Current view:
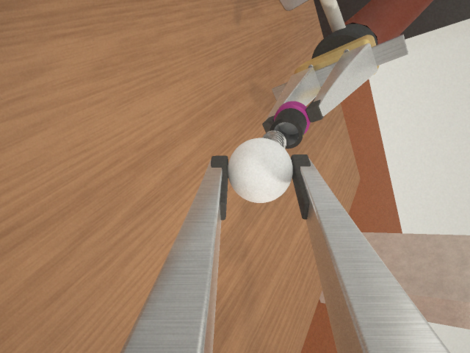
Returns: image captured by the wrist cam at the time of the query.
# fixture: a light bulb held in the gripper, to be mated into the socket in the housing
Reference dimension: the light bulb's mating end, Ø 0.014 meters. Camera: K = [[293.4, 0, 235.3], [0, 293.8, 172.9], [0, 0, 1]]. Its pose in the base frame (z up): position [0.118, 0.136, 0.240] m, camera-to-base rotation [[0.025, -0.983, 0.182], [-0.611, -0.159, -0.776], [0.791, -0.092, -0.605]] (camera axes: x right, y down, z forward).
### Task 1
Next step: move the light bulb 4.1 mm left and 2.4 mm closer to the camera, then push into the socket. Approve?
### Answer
Not yet. That move goes the wrong way. Swing the light bulb's rear end 3° farther from the camera, pivoting on its leading end. Shift the light bulb 4.1 mm right and 2.4 mm closer to the camera. Then slide it straight in.
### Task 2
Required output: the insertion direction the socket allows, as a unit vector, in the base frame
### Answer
[0.69, -0.71, -0.15]
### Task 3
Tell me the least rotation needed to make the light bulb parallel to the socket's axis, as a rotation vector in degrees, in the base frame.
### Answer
[-1, -2, 2]
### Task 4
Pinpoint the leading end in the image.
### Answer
(274, 141)
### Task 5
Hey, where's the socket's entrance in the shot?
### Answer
(285, 134)
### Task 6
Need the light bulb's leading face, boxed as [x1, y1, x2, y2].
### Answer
[262, 130, 286, 152]
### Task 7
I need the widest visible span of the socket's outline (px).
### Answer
26 px
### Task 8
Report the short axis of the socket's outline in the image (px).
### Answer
23 px
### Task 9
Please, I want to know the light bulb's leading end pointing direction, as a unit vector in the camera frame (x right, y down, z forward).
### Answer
[0.32, -0.51, 0.80]
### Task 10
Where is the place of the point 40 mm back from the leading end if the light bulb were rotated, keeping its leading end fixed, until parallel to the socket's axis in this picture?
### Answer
(253, 183)
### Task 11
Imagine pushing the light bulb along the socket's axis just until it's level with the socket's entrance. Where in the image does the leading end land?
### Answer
(277, 134)
